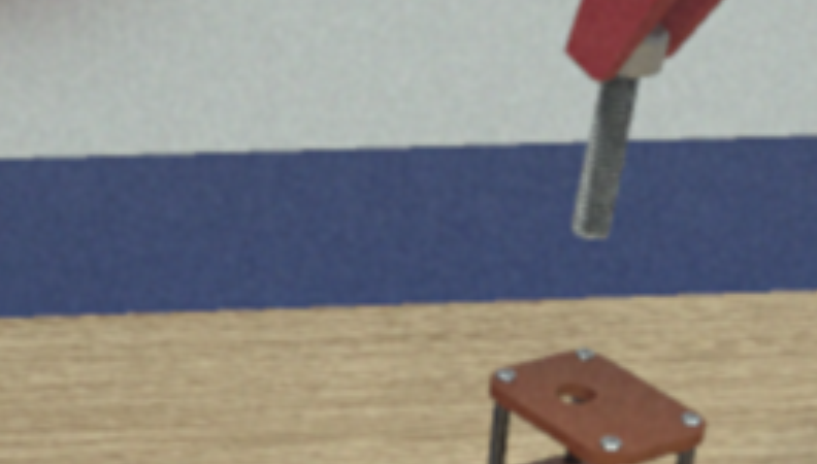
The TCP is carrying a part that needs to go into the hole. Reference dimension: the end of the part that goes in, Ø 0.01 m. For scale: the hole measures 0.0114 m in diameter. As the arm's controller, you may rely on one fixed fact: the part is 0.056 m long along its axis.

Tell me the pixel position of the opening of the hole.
[575, 393]
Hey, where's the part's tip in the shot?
[590, 230]
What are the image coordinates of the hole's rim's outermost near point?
[574, 402]
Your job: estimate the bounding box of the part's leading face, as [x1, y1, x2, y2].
[571, 221, 608, 239]
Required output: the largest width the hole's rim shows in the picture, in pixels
43
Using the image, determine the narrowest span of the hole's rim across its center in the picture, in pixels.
19
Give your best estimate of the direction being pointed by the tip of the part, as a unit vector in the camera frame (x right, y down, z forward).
[-0.18, 0.86, 0.48]
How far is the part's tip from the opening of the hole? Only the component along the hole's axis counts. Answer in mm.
48.5 mm
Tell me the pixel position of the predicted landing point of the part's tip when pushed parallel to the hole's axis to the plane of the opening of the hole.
[570, 400]
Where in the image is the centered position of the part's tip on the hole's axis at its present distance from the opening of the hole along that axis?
[595, 224]
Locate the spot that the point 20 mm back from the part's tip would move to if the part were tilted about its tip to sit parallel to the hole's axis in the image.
[598, 156]
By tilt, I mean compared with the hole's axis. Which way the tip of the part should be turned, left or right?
It should be turned to the right.
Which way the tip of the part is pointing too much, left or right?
It points too much to the left.
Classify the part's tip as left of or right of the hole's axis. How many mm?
1.2 mm left
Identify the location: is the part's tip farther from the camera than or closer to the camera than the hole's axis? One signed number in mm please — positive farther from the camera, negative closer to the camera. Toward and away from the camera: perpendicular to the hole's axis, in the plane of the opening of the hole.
-4.7
